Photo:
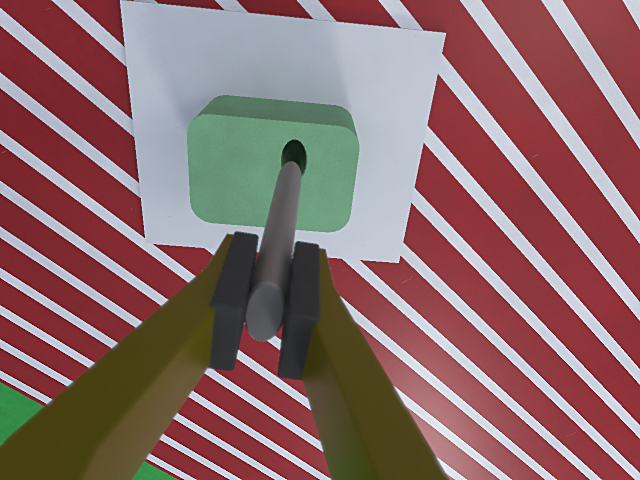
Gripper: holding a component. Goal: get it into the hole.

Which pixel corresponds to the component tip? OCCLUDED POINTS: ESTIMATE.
(289, 182)

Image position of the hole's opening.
(293, 161)

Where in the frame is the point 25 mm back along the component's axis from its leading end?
(284, 207)

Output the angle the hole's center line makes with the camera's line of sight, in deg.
19

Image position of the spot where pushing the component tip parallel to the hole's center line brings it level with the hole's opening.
(293, 153)

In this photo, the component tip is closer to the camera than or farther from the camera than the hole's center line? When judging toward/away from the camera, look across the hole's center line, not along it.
Closer

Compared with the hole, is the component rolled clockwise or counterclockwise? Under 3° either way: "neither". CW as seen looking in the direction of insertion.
Clockwise

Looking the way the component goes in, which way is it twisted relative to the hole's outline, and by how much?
Clockwise, 5°

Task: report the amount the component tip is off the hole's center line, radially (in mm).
4.2
